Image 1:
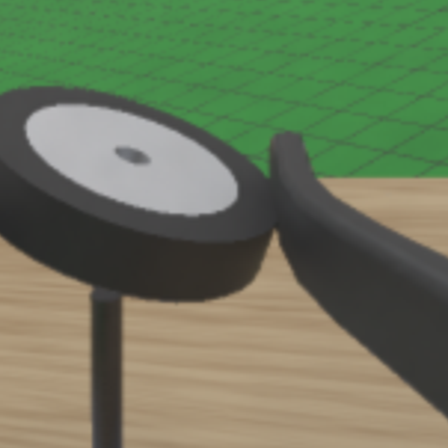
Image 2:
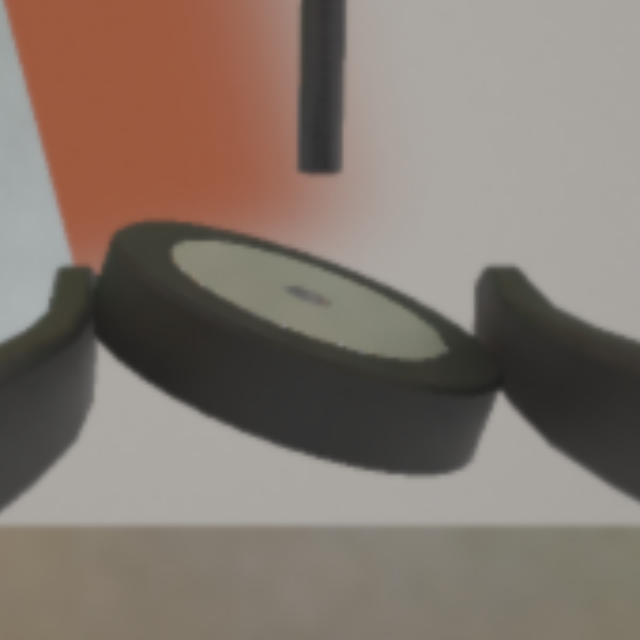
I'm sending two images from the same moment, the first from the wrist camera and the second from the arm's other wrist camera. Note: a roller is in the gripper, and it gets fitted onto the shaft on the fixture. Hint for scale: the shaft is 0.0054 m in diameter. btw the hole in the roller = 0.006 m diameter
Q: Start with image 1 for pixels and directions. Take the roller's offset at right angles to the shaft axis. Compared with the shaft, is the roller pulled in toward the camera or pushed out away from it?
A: Pulled in

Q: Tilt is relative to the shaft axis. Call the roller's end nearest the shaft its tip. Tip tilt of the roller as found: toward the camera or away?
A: As found, the tip is tilted 2° away from the camera.

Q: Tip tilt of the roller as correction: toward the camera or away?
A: As correction, the tip should be tilted 2° toward the camera.

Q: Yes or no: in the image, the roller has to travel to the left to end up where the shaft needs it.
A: Yes

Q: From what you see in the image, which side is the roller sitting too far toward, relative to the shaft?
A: The right

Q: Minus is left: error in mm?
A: 1.1 mm

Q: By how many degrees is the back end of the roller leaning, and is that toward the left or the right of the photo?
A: 18°, toward the right.

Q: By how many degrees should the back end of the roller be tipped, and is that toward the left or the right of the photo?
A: 18°, toward the left.
